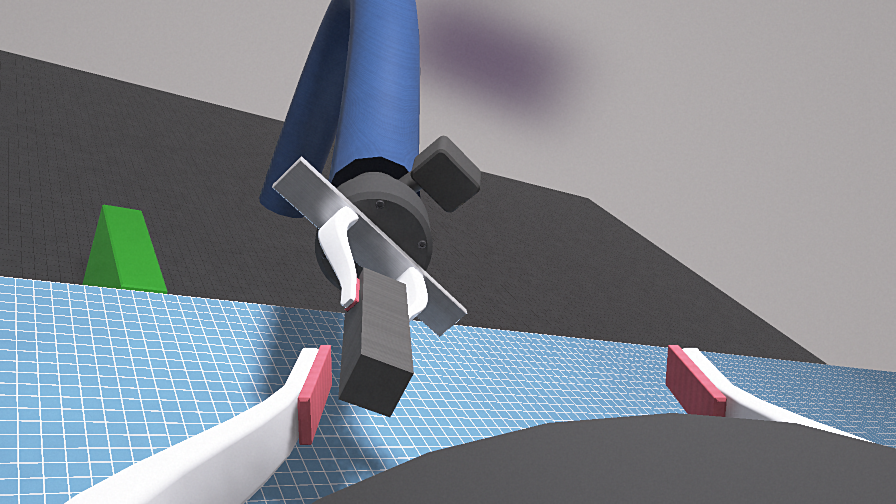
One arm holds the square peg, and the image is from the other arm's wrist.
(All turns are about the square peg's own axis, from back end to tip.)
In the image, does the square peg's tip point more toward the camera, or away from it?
Toward
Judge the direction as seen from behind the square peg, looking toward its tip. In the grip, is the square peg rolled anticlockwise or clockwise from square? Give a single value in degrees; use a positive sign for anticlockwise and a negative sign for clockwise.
-21
